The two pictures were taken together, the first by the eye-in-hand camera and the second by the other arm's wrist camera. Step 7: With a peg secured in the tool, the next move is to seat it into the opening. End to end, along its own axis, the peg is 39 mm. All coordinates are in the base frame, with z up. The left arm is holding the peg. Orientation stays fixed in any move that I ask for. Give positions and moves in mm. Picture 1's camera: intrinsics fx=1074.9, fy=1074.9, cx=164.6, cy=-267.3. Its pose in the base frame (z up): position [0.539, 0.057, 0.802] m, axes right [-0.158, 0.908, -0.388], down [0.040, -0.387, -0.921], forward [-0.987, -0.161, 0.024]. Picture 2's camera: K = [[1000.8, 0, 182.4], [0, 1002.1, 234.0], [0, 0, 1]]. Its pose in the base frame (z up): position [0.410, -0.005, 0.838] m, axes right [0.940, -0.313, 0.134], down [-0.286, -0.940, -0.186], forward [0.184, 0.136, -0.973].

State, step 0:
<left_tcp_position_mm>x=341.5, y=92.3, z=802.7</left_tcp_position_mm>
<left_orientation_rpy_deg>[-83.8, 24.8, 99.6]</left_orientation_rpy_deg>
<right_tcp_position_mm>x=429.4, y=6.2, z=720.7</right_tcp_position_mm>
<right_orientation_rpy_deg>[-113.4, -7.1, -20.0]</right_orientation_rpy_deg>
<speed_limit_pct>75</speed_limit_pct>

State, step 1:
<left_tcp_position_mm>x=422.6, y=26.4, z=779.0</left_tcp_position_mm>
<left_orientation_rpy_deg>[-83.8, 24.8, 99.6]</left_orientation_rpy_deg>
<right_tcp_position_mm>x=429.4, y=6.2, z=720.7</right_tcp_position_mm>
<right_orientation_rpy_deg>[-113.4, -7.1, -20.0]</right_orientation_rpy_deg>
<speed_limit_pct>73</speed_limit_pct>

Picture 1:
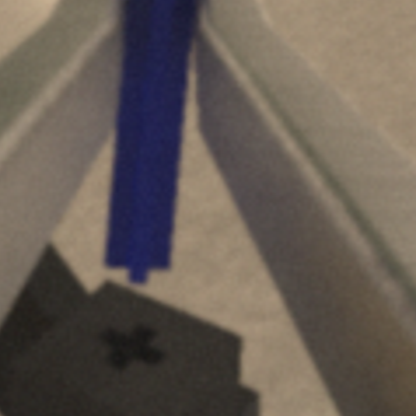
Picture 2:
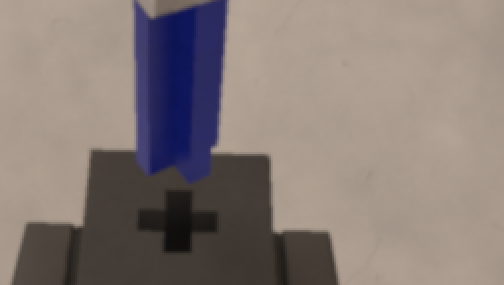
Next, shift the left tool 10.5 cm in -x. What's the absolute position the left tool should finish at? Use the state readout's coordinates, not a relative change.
x=317.6, y=26.4, z=779.0
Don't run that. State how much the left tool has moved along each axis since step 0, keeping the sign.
x=81.1, y=-65.9, z=-23.7
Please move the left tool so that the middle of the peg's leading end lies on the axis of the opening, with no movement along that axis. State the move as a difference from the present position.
x=0.2, y=-0.1, z=0.0
